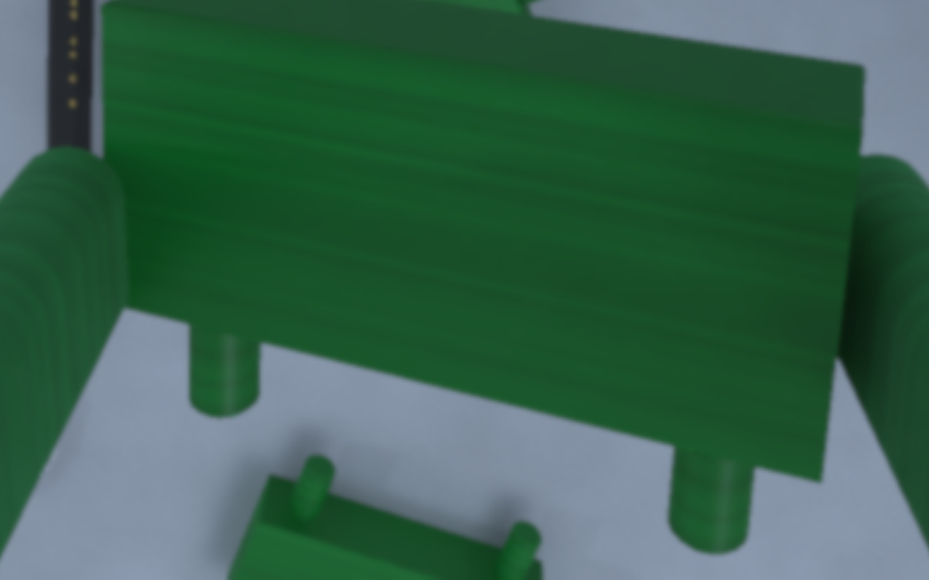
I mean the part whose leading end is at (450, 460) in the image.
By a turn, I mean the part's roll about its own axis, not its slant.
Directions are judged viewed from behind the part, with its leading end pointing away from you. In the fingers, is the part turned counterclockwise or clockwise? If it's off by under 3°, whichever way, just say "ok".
Clockwise
